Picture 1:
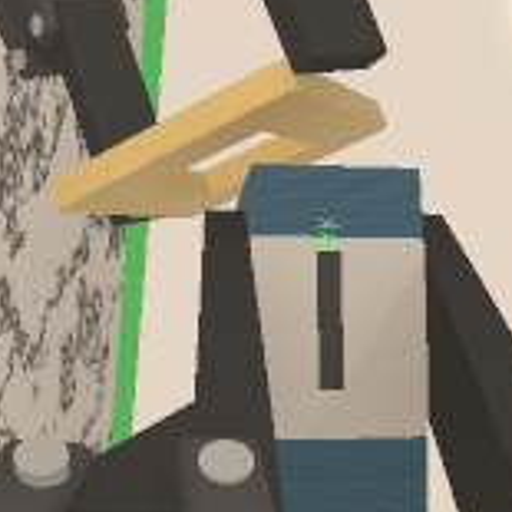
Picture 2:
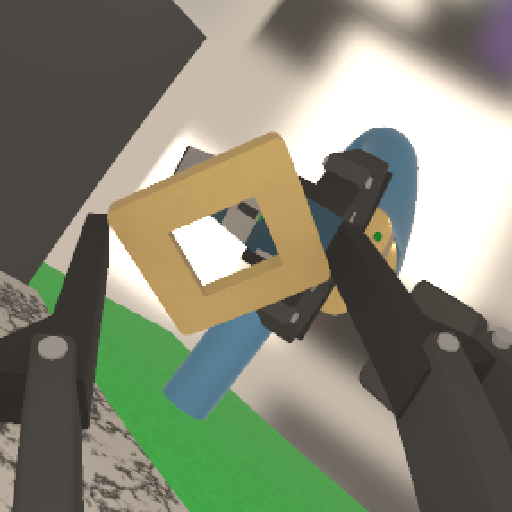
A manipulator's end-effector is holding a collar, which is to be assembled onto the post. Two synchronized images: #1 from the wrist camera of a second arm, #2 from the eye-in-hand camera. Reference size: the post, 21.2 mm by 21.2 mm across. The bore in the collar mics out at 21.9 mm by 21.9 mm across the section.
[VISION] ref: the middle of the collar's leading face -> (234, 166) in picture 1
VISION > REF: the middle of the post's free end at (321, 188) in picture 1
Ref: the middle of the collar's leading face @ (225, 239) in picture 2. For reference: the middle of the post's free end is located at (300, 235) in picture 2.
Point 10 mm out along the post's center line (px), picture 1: (318, 118)
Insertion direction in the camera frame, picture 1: [-0.02, 0.97, -0.25]
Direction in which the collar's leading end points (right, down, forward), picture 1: [0.31, 0.92, -0.23]
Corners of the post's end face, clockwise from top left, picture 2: (290, 187), (342, 218), (309, 280), (254, 253)
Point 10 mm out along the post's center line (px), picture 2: (317, 245)
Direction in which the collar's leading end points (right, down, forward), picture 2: [0.00, -0.50, 0.87]
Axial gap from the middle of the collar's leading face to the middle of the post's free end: 0.0103 m
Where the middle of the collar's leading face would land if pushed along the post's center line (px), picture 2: (213, 228)
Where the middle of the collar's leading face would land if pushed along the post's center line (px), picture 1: (234, 227)
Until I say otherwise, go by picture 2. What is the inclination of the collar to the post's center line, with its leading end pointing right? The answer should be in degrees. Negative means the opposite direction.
+9
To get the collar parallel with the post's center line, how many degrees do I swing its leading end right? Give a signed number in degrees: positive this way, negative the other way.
-9
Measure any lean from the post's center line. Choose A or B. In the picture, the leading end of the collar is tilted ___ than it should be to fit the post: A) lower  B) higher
B
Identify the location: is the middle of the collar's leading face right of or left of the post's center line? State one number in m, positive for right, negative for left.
-0.0268
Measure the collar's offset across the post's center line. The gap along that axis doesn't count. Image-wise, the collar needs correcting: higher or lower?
Lower
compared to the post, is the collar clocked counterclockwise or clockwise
clockwise
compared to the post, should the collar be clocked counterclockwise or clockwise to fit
counterclockwise
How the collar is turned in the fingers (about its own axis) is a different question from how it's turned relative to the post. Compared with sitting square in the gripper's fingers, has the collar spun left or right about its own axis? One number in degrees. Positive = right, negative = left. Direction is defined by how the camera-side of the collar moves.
-30
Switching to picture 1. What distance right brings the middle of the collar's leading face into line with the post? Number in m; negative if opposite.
+0.0128
